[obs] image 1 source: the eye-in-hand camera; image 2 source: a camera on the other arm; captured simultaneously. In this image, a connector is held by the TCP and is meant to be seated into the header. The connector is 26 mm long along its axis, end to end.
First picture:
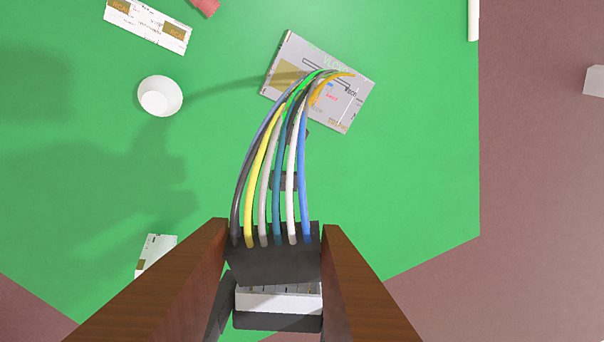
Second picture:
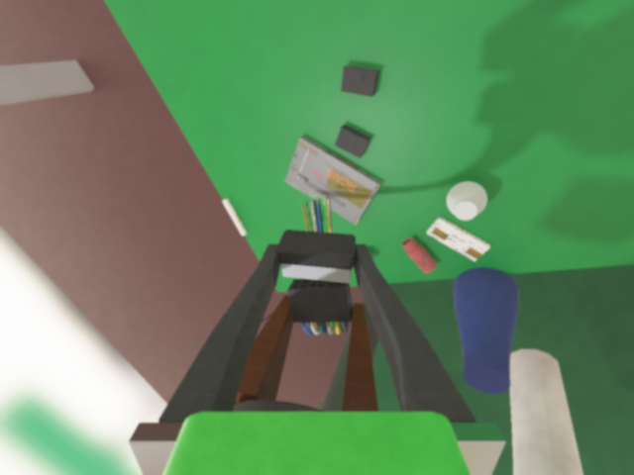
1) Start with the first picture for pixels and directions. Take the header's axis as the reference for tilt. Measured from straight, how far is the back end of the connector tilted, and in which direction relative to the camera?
18°, toward the camera

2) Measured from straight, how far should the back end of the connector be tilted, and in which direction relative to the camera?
18°, away from the camera

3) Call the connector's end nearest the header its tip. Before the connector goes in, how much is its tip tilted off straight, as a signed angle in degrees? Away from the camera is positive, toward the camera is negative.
+18°

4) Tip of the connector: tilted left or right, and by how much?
Right by 11°

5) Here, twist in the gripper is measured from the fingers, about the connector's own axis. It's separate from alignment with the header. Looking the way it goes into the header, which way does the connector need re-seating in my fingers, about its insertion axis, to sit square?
Clockwise

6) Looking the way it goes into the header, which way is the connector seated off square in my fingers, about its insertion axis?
Counterclockwise

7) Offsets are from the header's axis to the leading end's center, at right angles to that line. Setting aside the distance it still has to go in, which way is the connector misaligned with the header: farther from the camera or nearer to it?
Nearer

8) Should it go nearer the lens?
No

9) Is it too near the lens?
Yes
